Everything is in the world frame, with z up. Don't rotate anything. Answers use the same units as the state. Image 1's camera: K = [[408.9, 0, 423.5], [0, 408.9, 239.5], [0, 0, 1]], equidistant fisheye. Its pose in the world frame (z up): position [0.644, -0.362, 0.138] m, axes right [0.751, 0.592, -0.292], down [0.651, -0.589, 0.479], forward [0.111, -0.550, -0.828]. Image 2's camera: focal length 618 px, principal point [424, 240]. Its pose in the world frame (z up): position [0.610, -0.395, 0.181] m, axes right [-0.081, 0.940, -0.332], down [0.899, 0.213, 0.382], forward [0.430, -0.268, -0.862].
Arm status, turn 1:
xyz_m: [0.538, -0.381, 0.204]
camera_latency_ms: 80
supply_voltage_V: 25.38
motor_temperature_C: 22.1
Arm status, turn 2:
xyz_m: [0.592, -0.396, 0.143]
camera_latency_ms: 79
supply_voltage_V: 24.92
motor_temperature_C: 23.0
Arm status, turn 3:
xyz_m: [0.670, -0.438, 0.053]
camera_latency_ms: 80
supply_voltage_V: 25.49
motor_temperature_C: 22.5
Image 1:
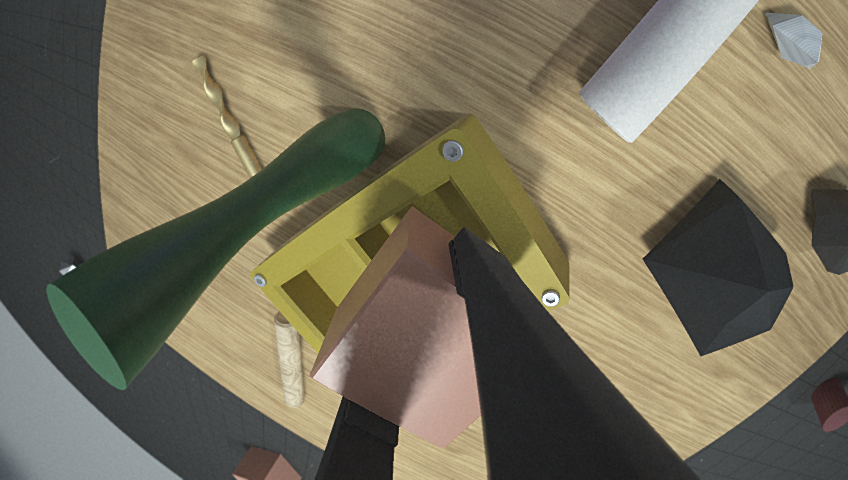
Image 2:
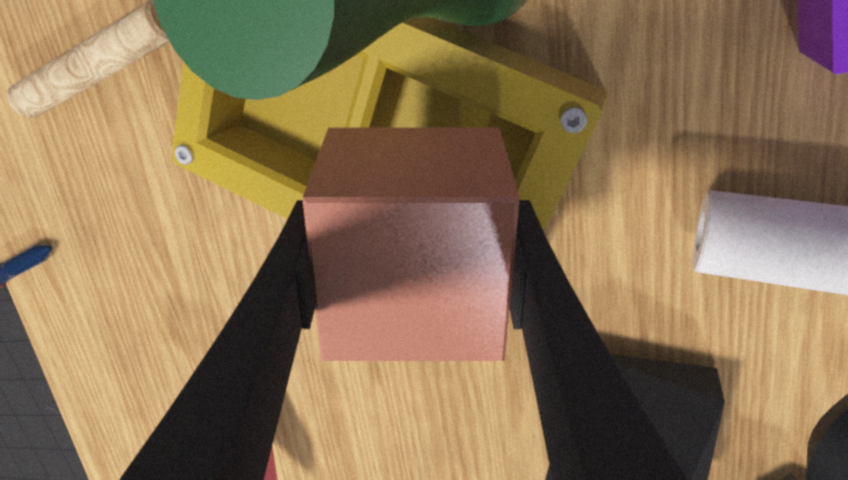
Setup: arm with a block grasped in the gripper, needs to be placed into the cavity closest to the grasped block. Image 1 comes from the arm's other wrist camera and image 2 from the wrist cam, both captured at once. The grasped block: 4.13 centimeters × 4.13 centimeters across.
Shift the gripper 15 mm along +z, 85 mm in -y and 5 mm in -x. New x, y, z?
[0.665, -0.523, 0.068]
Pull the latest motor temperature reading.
22.5 C
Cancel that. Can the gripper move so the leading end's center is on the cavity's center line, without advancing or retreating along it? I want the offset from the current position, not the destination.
[-0.002, -0.002, 0.000]
